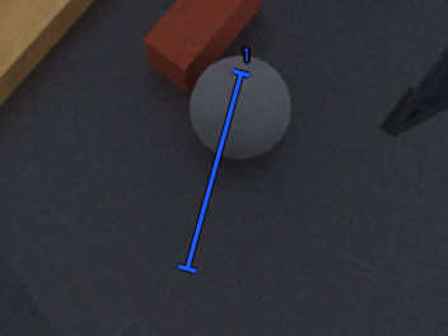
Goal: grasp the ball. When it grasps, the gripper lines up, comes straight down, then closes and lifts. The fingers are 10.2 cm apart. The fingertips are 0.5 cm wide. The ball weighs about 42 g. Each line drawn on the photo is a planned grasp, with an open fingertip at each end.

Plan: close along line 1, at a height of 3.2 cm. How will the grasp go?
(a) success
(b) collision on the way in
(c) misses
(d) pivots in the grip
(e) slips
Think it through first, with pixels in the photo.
Open fingertips: [187, 268] and [241, 73]
Way in: a finger hits the ball at [245, 62].
Answer: b
